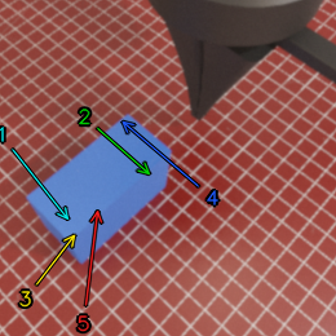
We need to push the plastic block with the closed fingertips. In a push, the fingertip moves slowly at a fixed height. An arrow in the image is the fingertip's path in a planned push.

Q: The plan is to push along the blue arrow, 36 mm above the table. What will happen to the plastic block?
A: It slides, and turns counterclockwise by about 40° (seen from above).
